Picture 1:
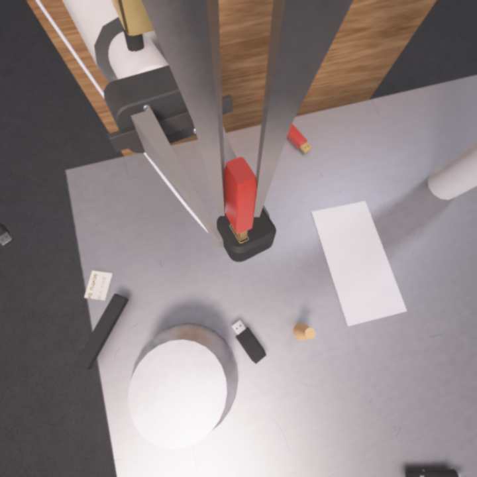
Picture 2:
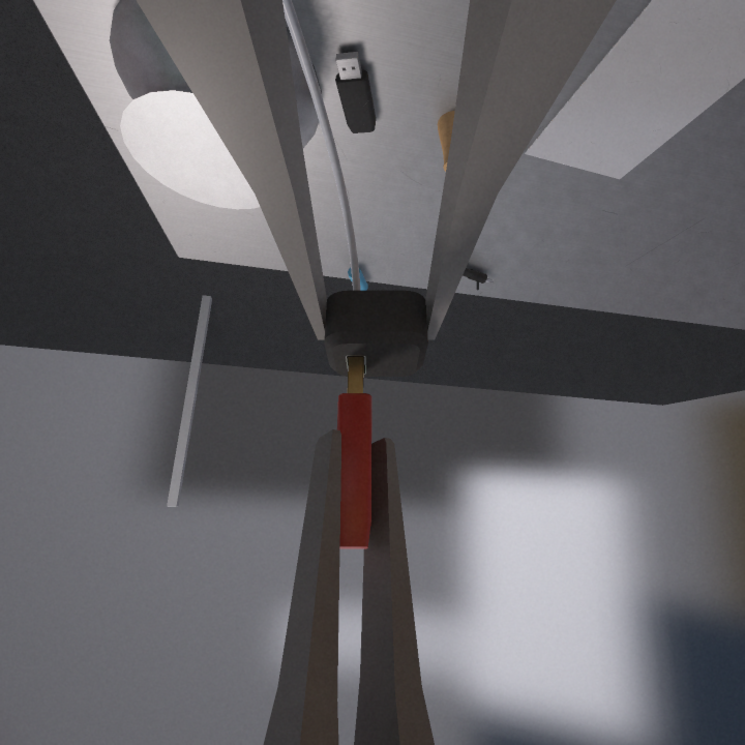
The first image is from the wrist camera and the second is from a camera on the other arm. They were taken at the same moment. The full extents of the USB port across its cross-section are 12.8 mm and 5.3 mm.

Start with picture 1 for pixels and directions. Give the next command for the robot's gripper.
It's lined up and straight, so slide it straight in.
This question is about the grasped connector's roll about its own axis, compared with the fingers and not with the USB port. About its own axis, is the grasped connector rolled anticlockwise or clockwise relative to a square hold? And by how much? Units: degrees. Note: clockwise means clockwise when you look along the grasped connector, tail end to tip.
anticlockwise, 28°
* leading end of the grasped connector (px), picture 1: (238, 231)
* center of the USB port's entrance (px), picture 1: (239, 232)
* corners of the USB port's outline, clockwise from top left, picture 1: (229, 225), (237, 221), (248, 239), (240, 243)
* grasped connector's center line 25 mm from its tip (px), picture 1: (239, 207)
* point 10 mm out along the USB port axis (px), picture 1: (239, 223)
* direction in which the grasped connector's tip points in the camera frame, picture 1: [-0.02, 0.46, 0.89]
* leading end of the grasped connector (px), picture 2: (356, 365)
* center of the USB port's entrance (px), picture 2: (356, 365)
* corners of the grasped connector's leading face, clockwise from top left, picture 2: (348, 356), (363, 356), (363, 373), (349, 373)
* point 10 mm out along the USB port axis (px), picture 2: (355, 395)
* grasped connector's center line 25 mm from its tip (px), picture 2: (354, 445)
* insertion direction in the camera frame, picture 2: [0.00, -0.91, 0.42]
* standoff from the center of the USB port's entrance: 0.1 mm
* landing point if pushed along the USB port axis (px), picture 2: (356, 364)
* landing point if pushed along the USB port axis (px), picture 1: (238, 231)
